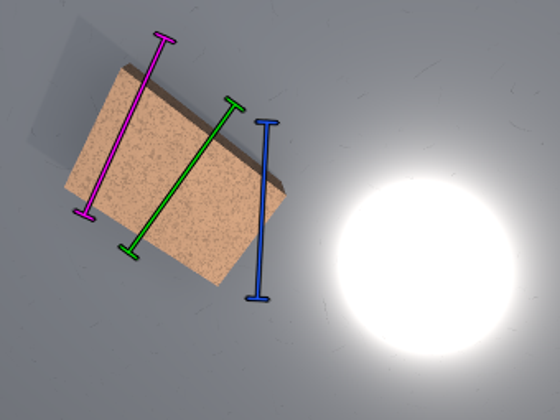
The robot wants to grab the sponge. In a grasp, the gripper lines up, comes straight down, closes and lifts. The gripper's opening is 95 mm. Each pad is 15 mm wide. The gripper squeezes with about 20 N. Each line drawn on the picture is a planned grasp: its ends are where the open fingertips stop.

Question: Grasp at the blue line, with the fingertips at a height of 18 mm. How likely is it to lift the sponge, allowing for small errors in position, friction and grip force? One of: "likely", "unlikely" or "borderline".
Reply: unlikely
